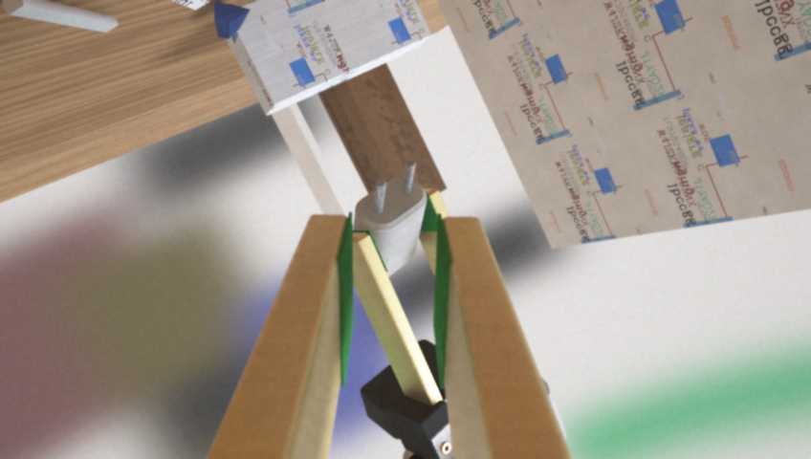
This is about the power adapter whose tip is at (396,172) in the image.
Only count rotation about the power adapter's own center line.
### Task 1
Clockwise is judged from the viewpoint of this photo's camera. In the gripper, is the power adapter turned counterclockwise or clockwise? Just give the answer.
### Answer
counterclockwise
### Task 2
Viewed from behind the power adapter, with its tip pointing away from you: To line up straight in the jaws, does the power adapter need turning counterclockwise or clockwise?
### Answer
counterclockwise
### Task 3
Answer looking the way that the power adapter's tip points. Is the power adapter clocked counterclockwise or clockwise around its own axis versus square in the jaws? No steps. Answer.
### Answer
clockwise
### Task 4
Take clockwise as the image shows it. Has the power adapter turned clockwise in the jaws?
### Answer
no
